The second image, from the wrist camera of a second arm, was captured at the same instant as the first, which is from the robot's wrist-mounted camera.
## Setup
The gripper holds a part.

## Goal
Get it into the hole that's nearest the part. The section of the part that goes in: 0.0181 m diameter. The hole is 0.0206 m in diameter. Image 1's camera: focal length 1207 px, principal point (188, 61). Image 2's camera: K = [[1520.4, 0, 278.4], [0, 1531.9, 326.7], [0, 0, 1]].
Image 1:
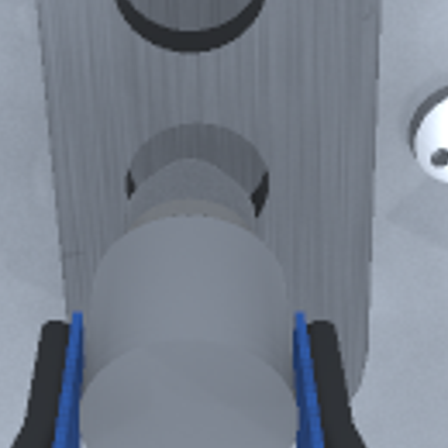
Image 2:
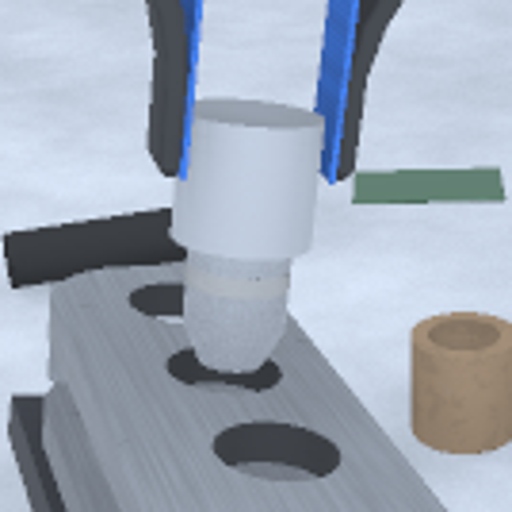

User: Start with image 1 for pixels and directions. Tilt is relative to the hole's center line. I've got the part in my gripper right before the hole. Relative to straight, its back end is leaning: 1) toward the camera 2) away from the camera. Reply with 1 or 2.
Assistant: 2
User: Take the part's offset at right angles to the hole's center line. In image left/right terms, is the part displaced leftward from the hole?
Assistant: Yes
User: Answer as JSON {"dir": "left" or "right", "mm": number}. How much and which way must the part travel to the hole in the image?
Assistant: {"dir": "right", "mm": 1.0}
